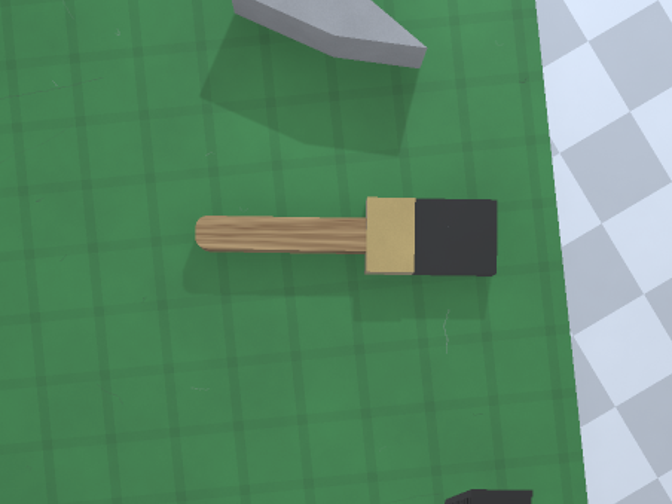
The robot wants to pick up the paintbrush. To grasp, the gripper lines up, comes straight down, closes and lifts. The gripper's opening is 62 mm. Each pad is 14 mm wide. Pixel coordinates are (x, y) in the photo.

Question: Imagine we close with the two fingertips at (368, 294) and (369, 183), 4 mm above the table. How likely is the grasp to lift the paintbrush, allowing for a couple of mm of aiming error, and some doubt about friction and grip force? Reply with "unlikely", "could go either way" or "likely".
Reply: likely
